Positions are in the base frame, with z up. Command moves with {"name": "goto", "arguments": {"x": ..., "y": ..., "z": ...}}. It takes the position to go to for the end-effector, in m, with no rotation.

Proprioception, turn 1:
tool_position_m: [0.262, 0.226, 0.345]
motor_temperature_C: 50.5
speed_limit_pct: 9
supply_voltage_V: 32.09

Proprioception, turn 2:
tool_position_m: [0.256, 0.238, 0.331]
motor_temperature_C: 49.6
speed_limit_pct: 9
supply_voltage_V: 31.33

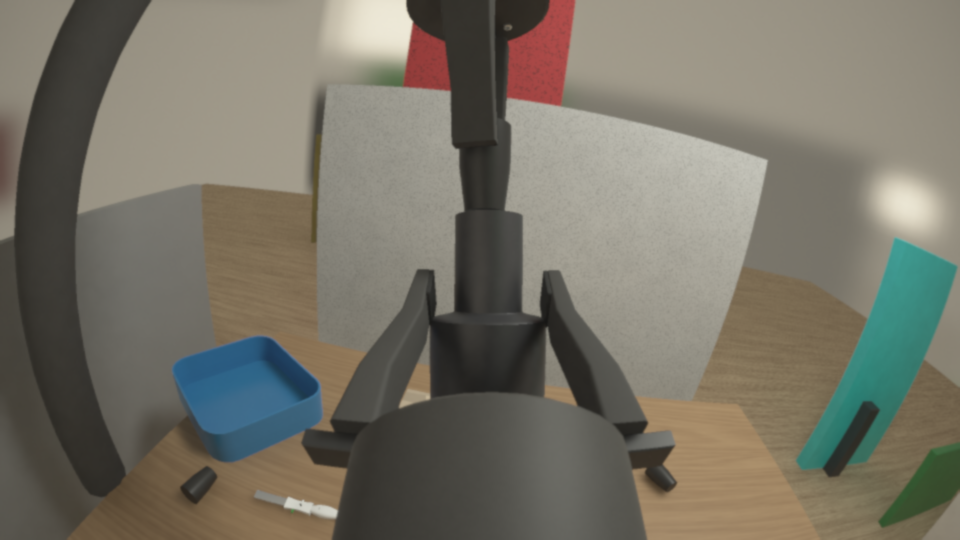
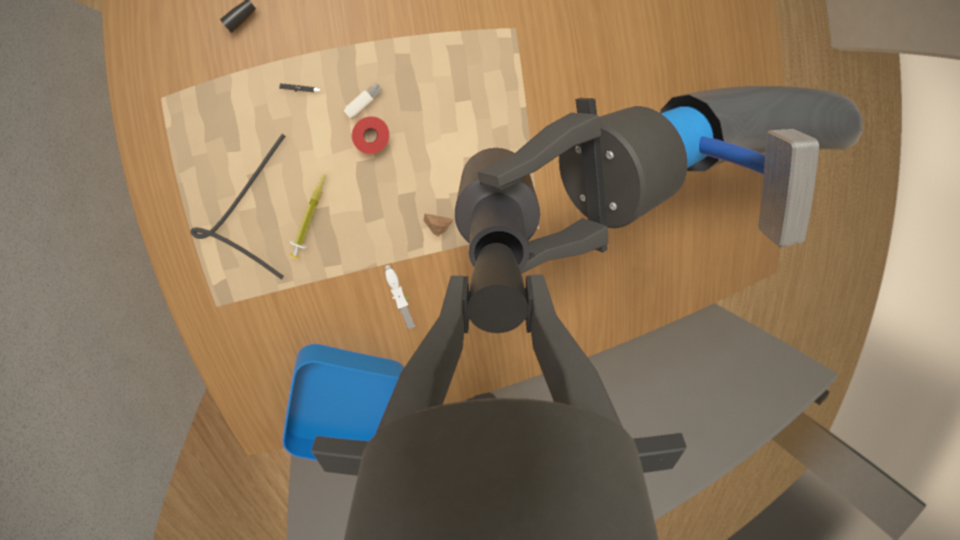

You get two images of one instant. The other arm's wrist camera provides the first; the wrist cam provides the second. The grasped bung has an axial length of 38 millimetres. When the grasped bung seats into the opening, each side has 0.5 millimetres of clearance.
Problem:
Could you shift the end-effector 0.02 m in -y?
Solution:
{"name": "goto", "arguments": {"x": 0.256, "y": 0.218, "z": 0.331}}
